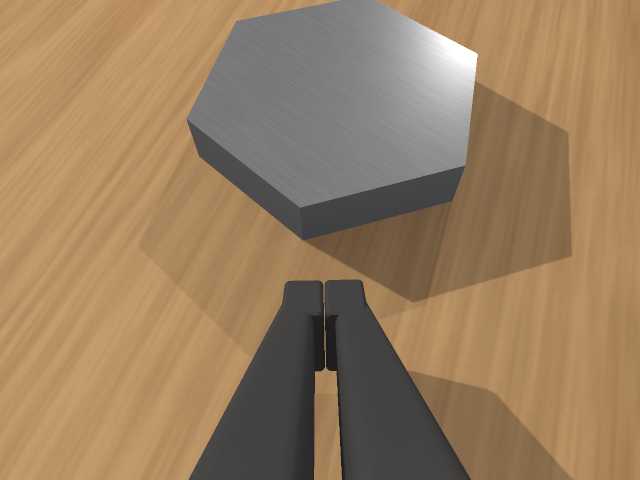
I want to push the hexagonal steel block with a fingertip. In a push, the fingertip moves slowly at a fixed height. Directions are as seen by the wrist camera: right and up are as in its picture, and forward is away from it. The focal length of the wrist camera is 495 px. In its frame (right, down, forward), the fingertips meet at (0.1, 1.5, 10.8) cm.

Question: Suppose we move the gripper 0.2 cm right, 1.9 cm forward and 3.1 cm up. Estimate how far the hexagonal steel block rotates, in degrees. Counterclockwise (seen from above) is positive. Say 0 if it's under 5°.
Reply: 0
